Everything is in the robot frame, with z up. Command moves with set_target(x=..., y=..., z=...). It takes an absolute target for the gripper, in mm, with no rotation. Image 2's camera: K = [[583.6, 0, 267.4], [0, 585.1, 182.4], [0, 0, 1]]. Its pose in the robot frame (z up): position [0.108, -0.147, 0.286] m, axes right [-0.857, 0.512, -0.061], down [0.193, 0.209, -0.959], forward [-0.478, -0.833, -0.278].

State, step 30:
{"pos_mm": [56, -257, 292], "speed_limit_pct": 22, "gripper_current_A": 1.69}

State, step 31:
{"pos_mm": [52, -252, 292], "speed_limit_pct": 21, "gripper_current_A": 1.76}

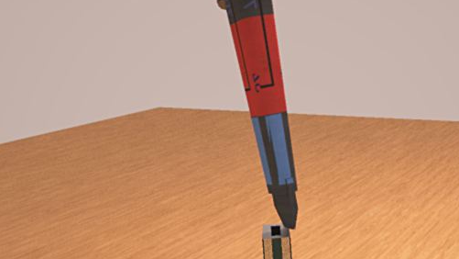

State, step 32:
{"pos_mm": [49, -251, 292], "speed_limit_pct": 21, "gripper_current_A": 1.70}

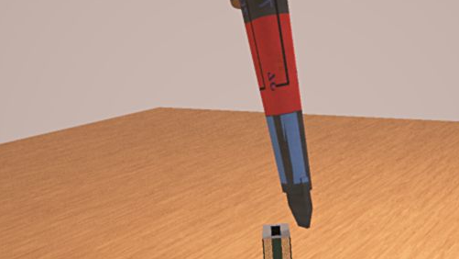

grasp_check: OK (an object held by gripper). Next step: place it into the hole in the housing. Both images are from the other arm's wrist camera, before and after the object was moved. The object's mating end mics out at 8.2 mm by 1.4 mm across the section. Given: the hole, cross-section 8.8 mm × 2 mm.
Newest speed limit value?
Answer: 21%
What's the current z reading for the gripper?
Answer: 292
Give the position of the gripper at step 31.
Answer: [52, -252, 292]
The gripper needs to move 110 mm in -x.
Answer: set_target(x=-61, y=-251, z=292)
